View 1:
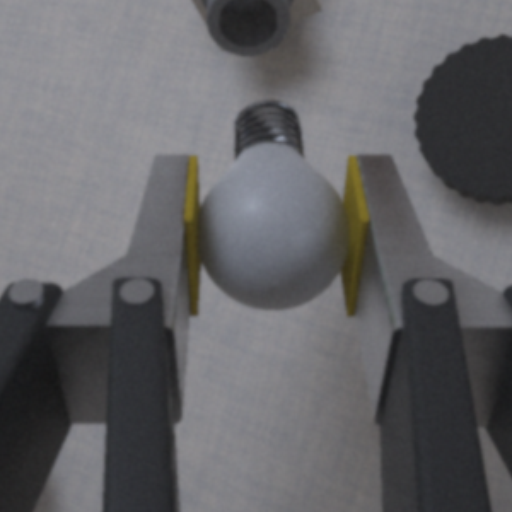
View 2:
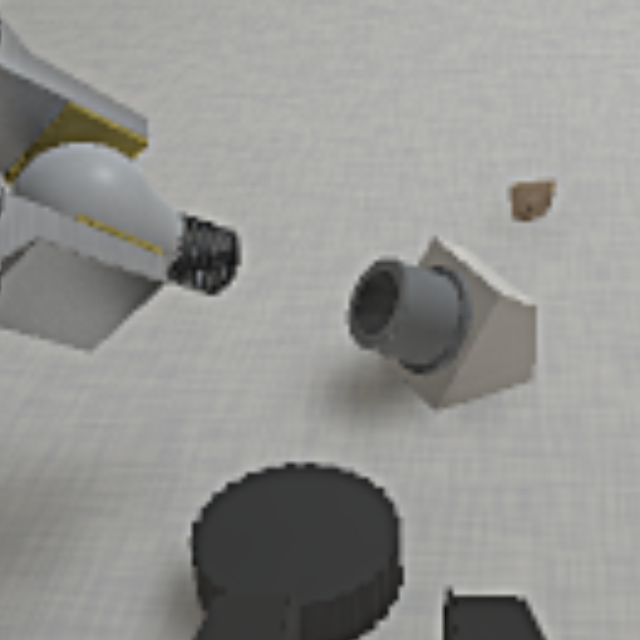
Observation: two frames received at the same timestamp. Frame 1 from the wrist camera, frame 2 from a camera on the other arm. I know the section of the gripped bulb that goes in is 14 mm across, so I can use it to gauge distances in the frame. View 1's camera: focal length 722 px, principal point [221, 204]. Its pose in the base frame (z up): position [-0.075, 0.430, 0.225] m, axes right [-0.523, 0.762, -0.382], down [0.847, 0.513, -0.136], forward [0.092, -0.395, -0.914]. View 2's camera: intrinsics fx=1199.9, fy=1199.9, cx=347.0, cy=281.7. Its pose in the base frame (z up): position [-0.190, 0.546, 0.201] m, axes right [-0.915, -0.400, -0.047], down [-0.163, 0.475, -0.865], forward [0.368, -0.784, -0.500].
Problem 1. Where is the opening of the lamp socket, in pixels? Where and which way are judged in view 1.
[248, 21]
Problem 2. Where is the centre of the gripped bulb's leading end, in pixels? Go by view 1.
[267, 124]
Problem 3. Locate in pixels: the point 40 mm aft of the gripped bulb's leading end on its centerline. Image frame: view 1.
[274, 275]
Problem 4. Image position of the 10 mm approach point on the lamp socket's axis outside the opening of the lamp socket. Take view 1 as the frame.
[248, 44]
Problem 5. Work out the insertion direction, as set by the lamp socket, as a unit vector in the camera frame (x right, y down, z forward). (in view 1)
[0.02, -0.72, 0.70]
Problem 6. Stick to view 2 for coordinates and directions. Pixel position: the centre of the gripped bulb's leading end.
[224, 263]
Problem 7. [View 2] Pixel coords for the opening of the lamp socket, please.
[376, 302]
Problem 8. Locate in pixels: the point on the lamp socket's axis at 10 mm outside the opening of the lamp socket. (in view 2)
[340, 290]
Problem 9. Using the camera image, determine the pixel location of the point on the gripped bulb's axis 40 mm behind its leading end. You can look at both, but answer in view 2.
[35, 202]
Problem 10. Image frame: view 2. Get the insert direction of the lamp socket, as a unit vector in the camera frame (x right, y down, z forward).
[0.78, 0.26, 0.56]
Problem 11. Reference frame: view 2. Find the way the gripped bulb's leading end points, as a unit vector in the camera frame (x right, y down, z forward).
[0.78, 0.27, 0.57]
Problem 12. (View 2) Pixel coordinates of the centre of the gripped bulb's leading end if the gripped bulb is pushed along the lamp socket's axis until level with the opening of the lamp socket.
[381, 314]
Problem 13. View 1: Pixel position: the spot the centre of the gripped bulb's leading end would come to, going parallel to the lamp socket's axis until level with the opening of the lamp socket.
[263, 20]
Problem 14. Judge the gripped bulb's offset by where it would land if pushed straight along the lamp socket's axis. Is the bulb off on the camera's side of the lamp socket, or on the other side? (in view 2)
the camera's side
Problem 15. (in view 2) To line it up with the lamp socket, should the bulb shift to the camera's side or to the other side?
the other side
